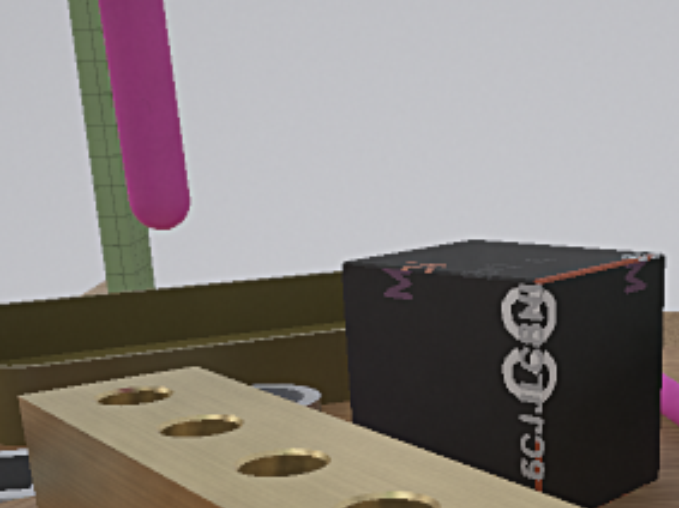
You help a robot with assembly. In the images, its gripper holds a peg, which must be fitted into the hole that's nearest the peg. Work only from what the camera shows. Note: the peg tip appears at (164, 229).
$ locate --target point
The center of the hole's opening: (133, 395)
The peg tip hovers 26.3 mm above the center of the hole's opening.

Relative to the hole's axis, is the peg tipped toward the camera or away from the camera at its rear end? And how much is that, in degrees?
0°
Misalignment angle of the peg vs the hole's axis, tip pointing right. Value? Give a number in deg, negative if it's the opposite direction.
1
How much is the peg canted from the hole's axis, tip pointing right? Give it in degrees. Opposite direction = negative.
1
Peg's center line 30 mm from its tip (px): (134, 23)
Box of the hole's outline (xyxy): [96, 387, 169, 404]
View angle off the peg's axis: 84°
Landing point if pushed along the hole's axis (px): (183, 392)
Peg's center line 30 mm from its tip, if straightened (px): (139, 23)
